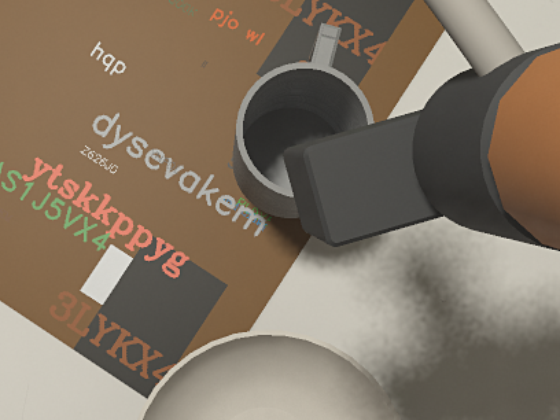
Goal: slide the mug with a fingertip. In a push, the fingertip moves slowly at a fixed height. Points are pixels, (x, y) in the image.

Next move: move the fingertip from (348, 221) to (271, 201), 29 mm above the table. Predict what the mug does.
It slides, and turns clockwise by about 40° (seen from above).
